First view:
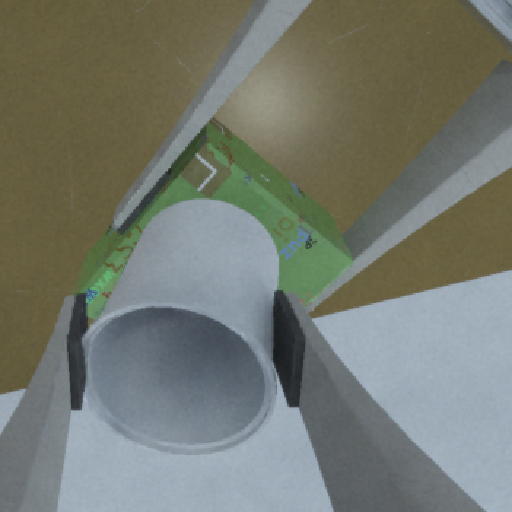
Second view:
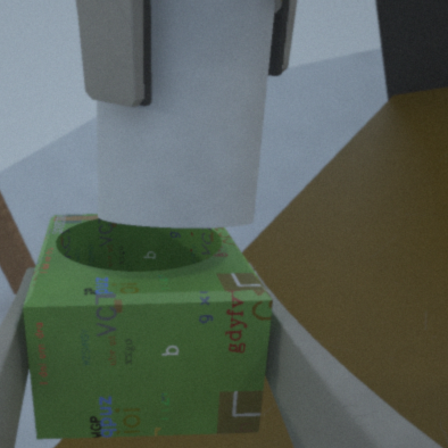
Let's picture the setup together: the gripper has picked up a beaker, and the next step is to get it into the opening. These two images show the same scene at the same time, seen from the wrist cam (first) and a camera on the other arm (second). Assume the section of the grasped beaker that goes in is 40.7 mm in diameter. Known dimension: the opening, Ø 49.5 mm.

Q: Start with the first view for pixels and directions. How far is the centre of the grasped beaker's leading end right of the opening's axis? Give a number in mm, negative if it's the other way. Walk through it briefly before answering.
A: Leading end at [206, 263], opening at [195, 298]
Gap along the axis ≈ 11.2 mm
Pushed straight in, it lands at [205, 247]
Its miss has a component of 10.5 px right
Scale that way ≈ 3.27 px/mm
Offset = 10.5 / 3.27 = 3.2 mm
Final answer: +3.2

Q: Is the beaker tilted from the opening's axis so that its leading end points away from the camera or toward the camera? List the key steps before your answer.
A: Leading end at [206, 263]
50 mm back along its center line: [174, 377]
If it were straight, that would be at [208, 359]
The difference has a component of 21.2 px away from the camera
At about 3.69 px/mm, that's 21.2 / 3.69 = 5.7 mm
Its back end leans asin(5.7 / 50) = 7° that way, so its leading end points toward the camera
Final answer: toward

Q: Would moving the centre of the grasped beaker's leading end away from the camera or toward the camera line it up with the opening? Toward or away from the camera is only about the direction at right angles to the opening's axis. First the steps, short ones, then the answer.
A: The first view: leading end at [206, 263], opening at [195, 298]
The second view: leading end at [174, 217], opening at [138, 239]
Let g be the gap along the axis, d the offset away from the first view's camera, and s the offset to the right in the first view
s ≈ 3.2 mm
In the first view it looks -10.0 mm out along the axis: 0.47 g + 0.88 d - 0.01 s = -10.0
In the second view it looks 5.5 mm out along the axis: 0.94 g + 0.24 d - 0.24 s = 5.5
Solving: g = 11.1 mm, d = -17.2 mm
Final answer: away

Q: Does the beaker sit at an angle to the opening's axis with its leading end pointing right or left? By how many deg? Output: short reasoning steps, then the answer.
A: Leading end at [206, 263]
50 mm back along its center line: [174, 377]
If it were straight, that would be at [208, 359]
The difference has a component of 34.7 px left
At about 4.45 px/mm, that's 34.7 / 4.45 = 7.8 mm
Its back end leans asin(7.8 / 50) = 9° that way, so its leading end points right
Final answer: 9° right
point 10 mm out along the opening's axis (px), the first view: [195, 313]
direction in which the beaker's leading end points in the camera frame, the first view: [0.24, -0.57, 0.79]
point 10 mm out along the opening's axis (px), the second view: [138, 206]
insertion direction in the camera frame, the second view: [0.02, 0.92, 0.40]
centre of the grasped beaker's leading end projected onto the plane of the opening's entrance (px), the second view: [173, 256]

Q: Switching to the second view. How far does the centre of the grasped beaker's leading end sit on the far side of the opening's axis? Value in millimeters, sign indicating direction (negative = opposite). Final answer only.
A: -14.3

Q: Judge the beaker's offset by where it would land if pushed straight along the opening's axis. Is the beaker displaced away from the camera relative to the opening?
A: No
